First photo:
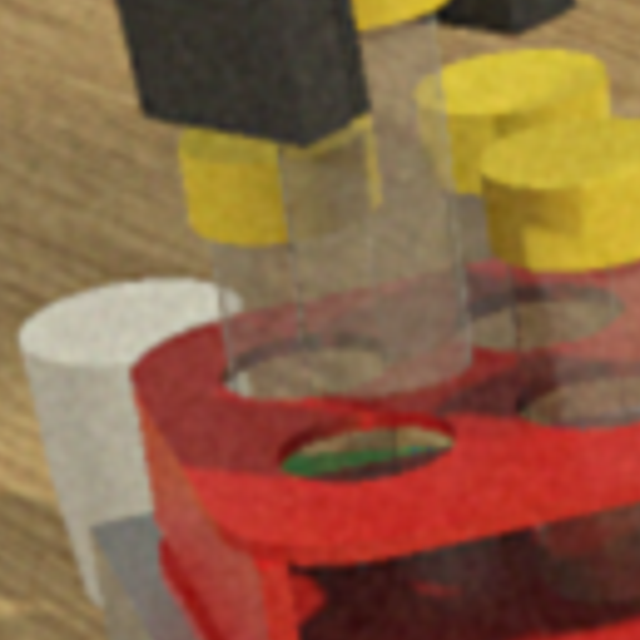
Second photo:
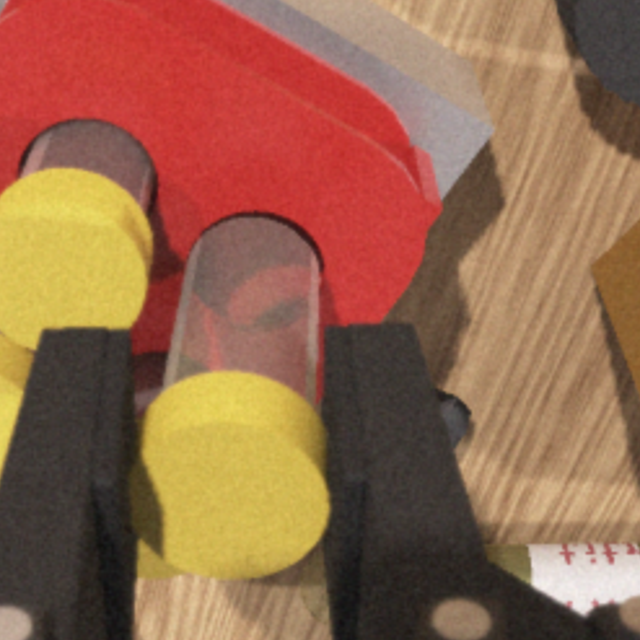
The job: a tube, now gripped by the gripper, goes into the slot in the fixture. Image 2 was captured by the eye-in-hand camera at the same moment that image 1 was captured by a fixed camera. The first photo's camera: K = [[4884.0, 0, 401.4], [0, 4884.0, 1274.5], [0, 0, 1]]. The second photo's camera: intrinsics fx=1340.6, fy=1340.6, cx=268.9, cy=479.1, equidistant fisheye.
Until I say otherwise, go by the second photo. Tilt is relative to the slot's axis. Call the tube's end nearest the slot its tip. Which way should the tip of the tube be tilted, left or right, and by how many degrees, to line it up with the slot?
Left, 2 degrees

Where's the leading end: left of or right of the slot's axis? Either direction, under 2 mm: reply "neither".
neither

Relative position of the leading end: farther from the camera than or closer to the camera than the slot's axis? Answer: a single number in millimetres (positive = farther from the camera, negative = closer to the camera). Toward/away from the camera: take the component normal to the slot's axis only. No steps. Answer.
-5.1
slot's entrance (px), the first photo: [366, 446]
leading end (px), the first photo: [390, 374]
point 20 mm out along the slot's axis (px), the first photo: [341, 266]
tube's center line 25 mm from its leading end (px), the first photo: [362, 139]
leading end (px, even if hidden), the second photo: [253, 272]
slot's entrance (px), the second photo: [255, 273]
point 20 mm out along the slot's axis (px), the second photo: [251, 348]
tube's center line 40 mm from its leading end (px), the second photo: [231, 457]
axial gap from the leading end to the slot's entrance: 9.1 mm
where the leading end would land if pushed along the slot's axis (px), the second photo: [254, 240]
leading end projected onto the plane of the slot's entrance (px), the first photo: [401, 454]

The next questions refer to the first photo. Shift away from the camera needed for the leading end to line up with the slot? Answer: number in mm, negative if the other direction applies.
3.7

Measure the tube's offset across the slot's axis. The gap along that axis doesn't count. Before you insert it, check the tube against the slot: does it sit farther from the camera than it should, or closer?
Closer

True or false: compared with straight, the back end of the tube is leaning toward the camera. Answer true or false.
false

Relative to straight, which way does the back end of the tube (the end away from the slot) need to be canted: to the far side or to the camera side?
Camera side
